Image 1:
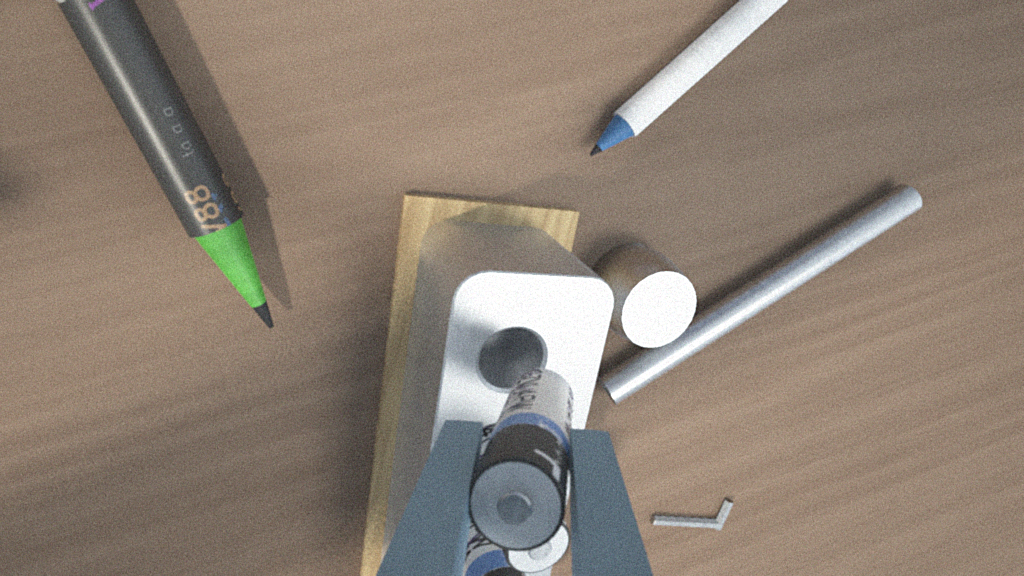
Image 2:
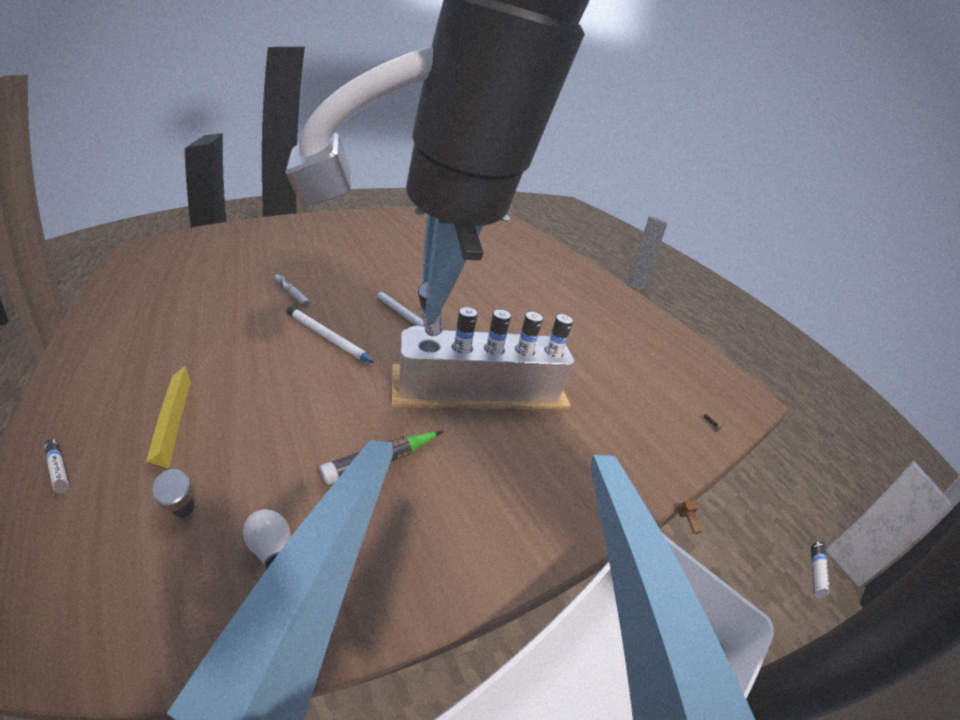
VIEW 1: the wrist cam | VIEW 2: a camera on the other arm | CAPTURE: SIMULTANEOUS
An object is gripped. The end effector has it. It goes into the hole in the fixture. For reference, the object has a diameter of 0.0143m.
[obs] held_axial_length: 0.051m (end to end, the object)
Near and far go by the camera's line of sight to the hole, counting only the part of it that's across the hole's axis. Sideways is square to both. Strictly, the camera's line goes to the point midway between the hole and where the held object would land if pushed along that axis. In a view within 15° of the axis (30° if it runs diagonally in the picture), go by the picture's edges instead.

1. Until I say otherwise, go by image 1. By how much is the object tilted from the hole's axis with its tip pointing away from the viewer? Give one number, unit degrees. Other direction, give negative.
+26
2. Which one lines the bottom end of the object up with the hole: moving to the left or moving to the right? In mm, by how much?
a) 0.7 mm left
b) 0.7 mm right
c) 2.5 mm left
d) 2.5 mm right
a
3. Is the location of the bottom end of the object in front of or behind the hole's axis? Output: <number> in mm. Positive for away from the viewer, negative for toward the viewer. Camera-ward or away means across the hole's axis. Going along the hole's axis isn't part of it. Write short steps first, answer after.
Image 1: tip at [541, 399], hole at [512, 360]
Image 2: tip at [433, 328], hole at [429, 345]
Let g be the gap along the axis, d the offset away from image 1's camera, and s the offset to the right in image 1
s ≈ 0.7 mm
In image 1 it looks 10.6 mm out along the axis: 0.55 g + 0.83 d = 10.6
In image 2 it looks 13.2 mm out along the axis: 0.82 g + 0.4 d + 0.4 s = 13.2
Solving: g = 14.1 mm, d = 3.4 mm
So: +3.4
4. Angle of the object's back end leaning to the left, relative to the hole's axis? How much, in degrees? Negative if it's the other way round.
+13
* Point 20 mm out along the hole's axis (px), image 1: [541, 405]
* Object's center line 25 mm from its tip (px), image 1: [531, 441]
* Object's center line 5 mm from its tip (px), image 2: [433, 325]
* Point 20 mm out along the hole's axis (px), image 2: [431, 323]
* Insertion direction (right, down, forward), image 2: [-0.16, 0.80, 0.58]
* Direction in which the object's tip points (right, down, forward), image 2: [-0.03, 0.44, 0.90]
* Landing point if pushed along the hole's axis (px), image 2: [432, 344]
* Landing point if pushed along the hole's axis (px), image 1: [521, 368]
